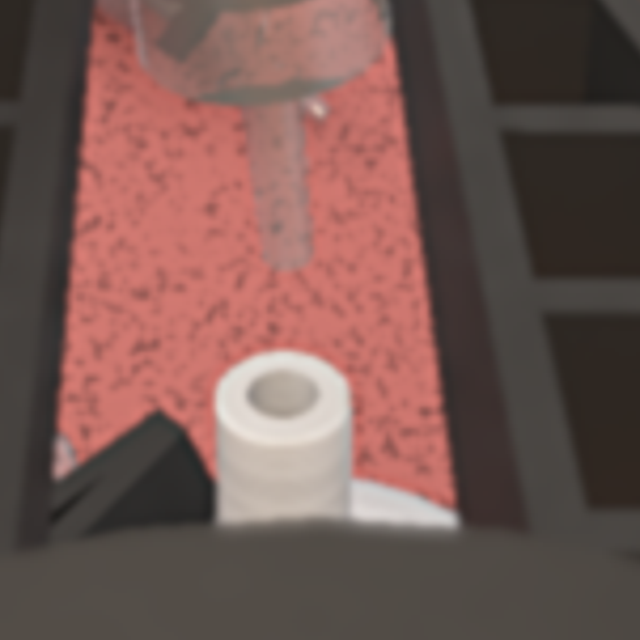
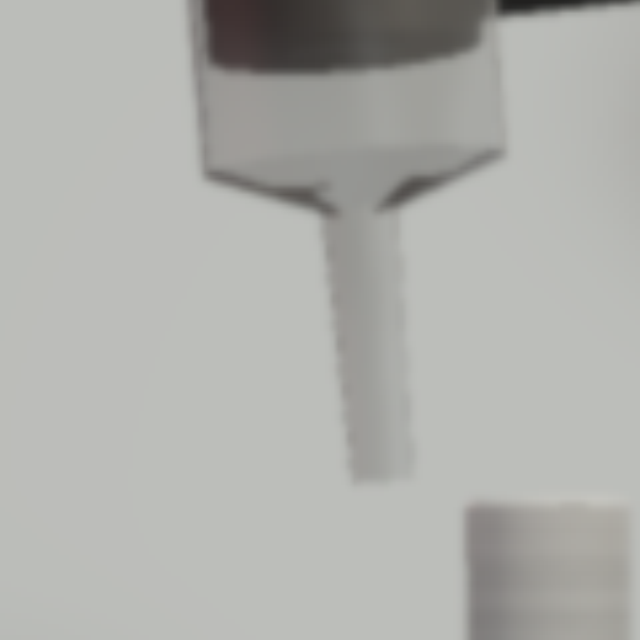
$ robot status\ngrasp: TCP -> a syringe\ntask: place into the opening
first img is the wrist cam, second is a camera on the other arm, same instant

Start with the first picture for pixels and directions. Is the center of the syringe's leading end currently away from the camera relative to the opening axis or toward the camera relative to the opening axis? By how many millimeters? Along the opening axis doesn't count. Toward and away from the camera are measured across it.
Away, 15 mm
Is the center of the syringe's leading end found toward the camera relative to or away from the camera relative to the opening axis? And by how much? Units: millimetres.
Away, 15 mm
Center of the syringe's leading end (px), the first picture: [288, 256]
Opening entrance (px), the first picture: [282, 394]
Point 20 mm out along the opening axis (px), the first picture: [279, 183]
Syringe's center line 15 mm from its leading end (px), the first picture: [271, 104]
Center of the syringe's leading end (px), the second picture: [383, 481]
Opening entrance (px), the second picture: [547, 499]
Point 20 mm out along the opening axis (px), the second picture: [544, 191]
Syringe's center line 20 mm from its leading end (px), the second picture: [357, 187]
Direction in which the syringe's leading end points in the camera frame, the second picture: [0.08, 1.00, 0.02]
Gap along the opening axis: 2 mm
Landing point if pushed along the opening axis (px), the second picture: [383, 507]
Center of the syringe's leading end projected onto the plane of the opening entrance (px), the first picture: [288, 273]
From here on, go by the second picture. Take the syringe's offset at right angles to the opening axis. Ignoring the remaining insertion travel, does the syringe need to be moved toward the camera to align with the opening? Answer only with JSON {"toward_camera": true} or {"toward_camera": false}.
{"toward_camera": true}
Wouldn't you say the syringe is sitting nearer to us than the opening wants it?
No
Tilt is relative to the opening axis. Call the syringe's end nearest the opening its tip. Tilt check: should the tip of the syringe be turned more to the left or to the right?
left
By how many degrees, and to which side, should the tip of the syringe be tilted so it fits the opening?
4° to the left
